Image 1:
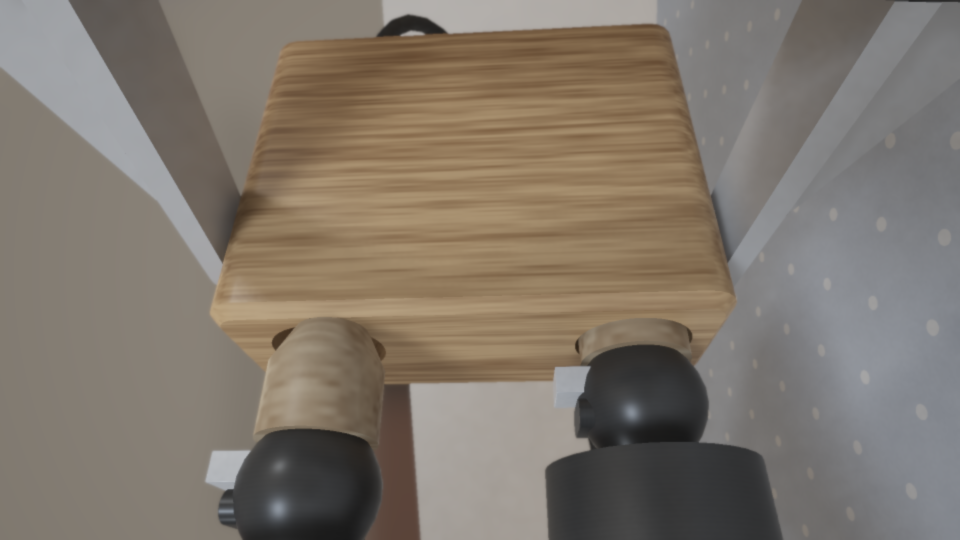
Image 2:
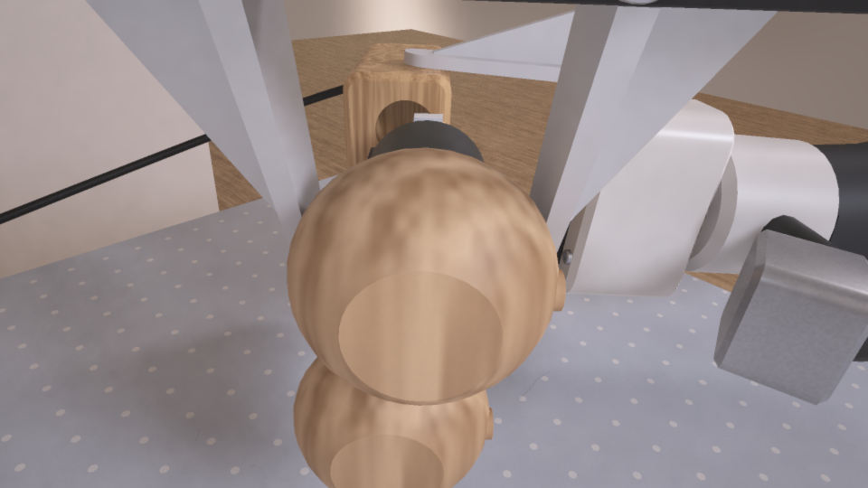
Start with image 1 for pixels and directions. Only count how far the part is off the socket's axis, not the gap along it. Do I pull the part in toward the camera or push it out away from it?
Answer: Push it out away from the camera, 6.6 mm.
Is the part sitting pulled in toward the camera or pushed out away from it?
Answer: Pulled in toward the camera, 6.6 mm.
